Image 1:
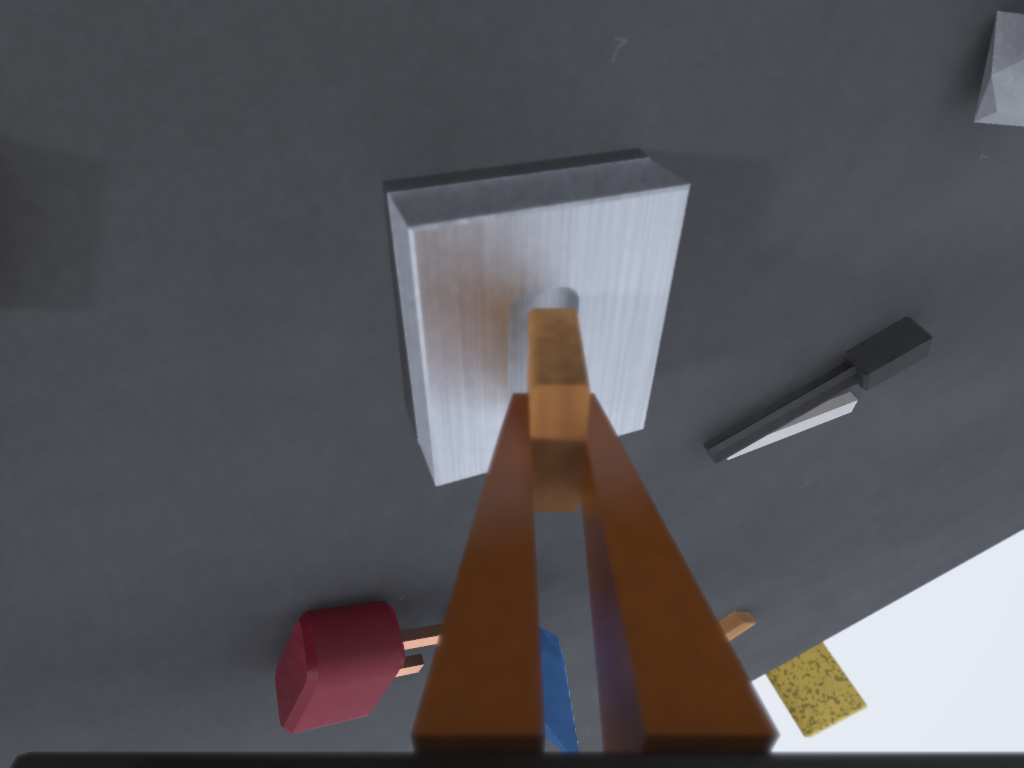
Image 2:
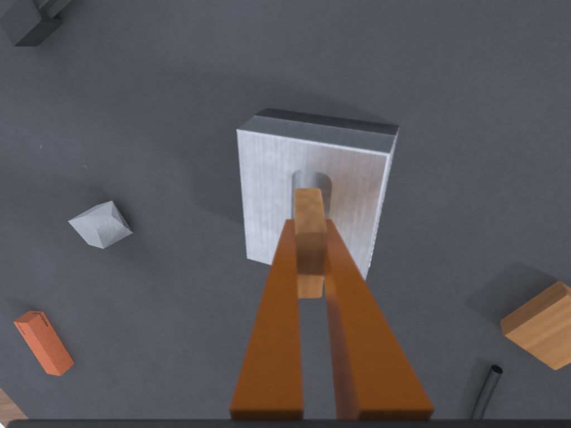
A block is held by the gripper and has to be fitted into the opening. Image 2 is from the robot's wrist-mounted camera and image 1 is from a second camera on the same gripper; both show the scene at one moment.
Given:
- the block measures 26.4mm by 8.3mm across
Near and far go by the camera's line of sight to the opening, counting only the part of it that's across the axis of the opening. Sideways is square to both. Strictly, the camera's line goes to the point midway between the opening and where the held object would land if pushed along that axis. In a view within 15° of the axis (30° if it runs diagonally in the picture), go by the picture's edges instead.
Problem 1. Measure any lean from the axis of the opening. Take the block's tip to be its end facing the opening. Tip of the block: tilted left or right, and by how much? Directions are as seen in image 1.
Right by 17°
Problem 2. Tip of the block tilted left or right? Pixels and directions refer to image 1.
Right
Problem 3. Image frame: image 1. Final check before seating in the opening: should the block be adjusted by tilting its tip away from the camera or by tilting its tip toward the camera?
It should be adjusted by tilting its tip 12° toward the camera.
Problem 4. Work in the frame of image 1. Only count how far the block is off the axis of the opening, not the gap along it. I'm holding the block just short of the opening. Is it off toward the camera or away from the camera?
It's off toward the camera.
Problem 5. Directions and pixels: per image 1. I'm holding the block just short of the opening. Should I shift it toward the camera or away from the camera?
I should shift it away from the camera.
